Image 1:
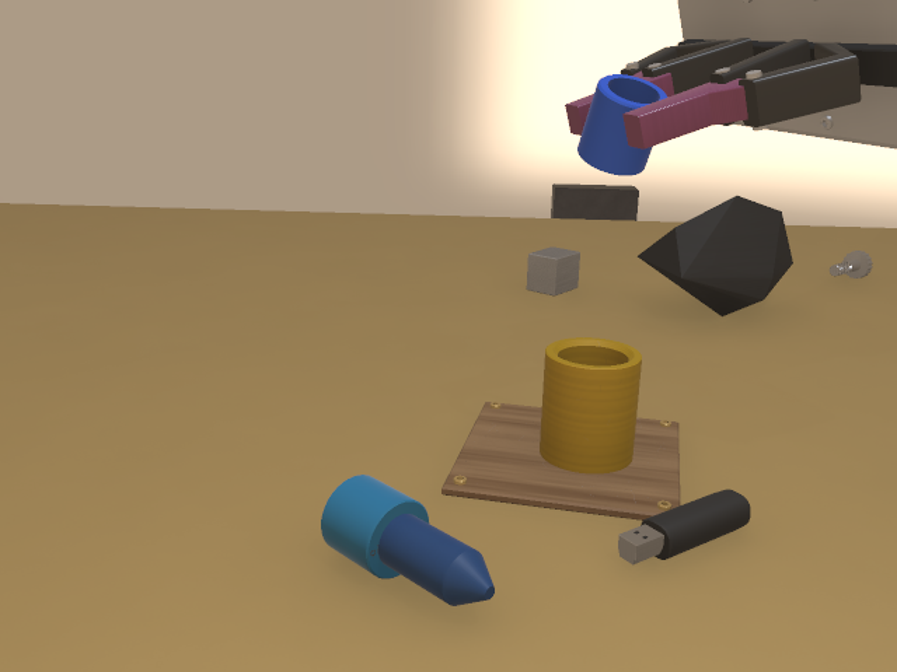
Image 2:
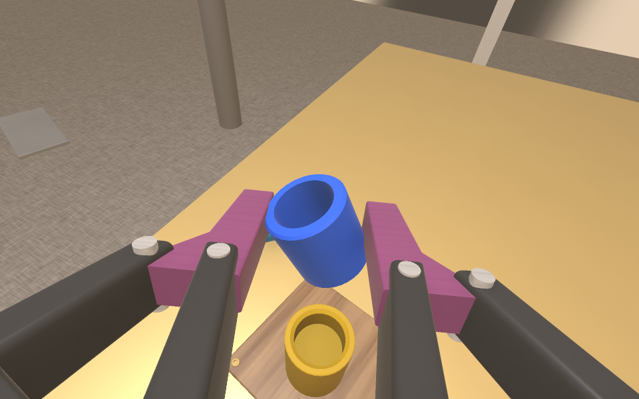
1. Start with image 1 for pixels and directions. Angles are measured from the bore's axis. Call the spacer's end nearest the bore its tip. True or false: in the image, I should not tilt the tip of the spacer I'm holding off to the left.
True

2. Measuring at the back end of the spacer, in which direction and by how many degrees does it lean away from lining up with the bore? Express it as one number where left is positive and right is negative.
-13°

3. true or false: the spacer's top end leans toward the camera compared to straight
true

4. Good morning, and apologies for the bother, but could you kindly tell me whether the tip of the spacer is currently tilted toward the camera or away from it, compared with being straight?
Away

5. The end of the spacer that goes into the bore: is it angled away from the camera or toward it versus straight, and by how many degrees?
Away from the camera, 21°

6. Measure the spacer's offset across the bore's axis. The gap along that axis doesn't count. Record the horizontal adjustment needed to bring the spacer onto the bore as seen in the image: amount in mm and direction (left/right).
1 mm left

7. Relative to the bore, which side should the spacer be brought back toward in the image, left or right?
Left

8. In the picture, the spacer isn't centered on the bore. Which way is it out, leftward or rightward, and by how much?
Rightward, 1 mm
